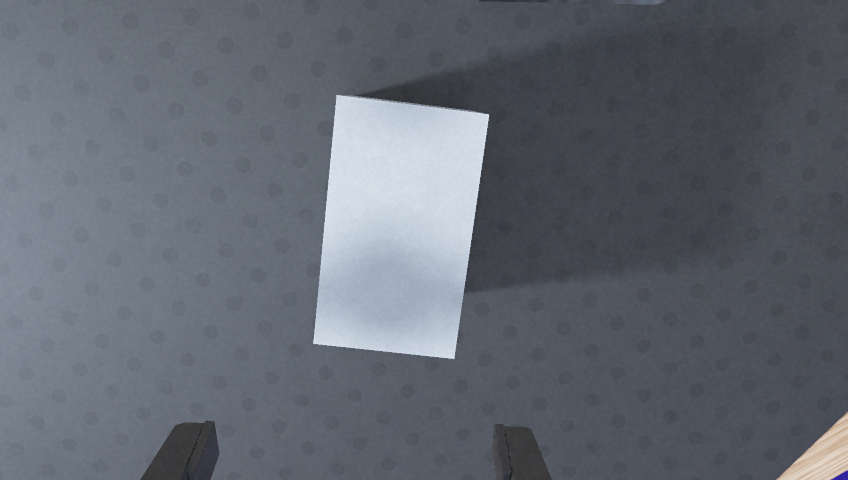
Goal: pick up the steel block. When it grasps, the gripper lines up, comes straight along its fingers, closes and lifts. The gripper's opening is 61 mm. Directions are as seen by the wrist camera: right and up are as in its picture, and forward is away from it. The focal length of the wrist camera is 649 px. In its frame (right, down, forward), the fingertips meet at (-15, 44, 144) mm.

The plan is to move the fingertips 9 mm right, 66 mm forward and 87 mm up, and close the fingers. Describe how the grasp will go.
It swings in the fingers, since they grip too far from its center of mass.

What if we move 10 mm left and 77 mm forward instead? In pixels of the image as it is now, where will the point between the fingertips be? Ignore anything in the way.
(351, 369)

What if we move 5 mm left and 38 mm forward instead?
(351, 396)
